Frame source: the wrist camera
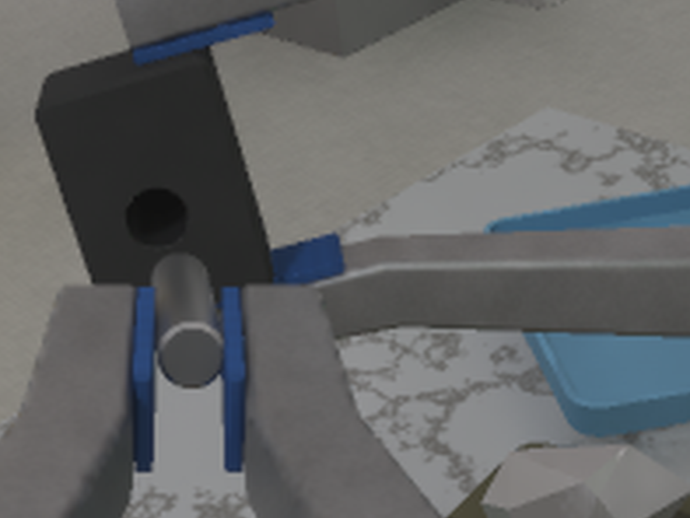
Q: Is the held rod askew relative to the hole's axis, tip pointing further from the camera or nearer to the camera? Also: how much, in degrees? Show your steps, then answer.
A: If it were straight, the held rod would be seen about 23° from end-on
It's seen about 14° from end-on
Its tail end leans 23 - 14 = 9° nearer to the camera, so its tip points further from the camera
Final answer: further, 9 deg

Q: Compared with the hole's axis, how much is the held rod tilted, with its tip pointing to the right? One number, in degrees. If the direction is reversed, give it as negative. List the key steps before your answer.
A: Tip at (179, 280)
30 mm back along its center line: (190, 344)
If it were straight, that would be at (182, 385)
The difference has a component of 7.8 px to the right
At about 9.13 px/mm, that's 7.8 / 9.13 = 0.9 mm
Its tail end leans asin(0.9 / 30) = 2° that way, so its tip points to the left
Final answer: -2

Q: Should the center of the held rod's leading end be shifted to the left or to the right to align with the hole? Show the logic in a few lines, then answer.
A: Tip at (179, 280), hole at (157, 218)
Gap along the axis ≈ 22.2 mm
Pushed straight in, it lands at (178, 219)
Its miss has a component of 21.0 px to the right
Scale that way ≈ 7.03 px/mm
Offset = 21.0 / 7.03 = 3.0 mm
Final answer: left

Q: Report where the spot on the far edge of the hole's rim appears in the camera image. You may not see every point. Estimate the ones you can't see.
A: (157, 247)

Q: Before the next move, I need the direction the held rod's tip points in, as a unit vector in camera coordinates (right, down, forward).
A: [-0.04, -0.15, 0.99]

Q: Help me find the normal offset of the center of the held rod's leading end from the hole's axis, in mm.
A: 3.0 mm

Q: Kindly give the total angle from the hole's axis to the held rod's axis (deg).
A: 9 deg
